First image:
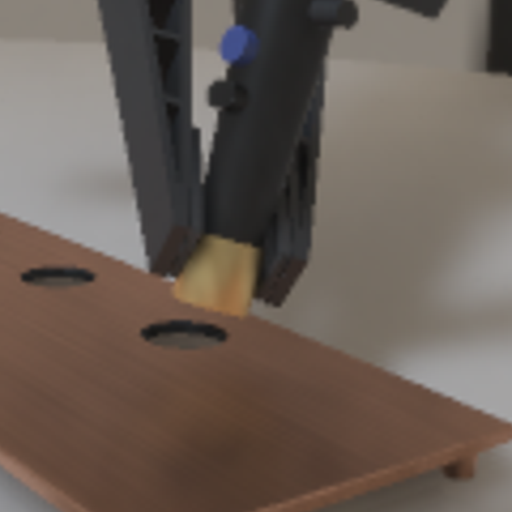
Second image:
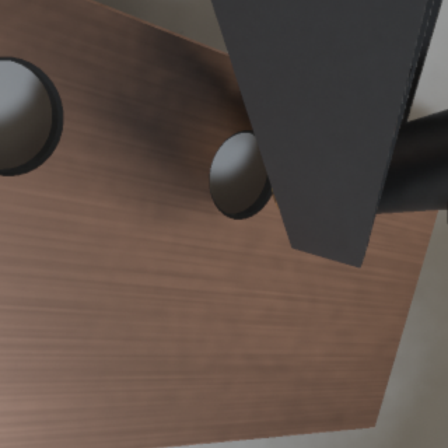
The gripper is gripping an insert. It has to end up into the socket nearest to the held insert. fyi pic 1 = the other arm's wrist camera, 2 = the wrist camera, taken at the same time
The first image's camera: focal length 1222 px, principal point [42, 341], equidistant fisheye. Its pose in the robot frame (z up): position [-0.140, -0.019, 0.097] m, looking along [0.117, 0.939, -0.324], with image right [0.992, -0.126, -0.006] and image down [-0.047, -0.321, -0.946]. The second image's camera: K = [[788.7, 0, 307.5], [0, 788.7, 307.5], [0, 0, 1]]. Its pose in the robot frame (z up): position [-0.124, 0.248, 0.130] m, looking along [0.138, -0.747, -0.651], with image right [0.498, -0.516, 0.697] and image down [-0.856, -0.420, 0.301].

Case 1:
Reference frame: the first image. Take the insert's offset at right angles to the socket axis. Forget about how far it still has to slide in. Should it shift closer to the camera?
No
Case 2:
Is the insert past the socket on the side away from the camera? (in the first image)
No
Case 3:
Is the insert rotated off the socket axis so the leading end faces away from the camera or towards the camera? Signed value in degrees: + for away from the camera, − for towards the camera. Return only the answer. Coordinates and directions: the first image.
-13
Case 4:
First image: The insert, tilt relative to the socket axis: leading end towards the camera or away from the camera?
towards
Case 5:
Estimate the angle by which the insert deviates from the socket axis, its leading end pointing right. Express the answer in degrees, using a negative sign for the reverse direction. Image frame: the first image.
-14
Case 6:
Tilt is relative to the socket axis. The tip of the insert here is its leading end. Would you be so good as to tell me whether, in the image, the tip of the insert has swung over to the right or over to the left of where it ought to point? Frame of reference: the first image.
It has swung 14° over to the left.
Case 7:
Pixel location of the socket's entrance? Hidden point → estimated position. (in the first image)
[184, 334]
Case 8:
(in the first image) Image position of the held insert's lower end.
[209, 306]
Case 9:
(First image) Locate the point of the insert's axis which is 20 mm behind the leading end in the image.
[242, 185]
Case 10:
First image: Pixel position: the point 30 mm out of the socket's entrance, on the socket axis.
[189, 153]
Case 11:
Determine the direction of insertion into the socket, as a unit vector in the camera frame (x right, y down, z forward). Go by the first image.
[0.01, 0.95, 0.32]
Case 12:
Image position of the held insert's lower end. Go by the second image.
[298, 188]
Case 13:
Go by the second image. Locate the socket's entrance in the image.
[245, 175]
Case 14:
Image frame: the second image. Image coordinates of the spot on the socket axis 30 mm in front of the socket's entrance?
[385, 217]
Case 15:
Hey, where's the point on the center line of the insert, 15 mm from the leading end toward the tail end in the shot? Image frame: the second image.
[369, 175]
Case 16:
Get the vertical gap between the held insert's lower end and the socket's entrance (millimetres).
6.3
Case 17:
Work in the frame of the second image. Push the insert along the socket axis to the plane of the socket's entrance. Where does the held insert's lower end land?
[272, 180]
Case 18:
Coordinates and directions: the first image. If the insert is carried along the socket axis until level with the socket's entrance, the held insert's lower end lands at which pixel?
[208, 344]
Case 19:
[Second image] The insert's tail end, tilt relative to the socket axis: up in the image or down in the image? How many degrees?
19° up
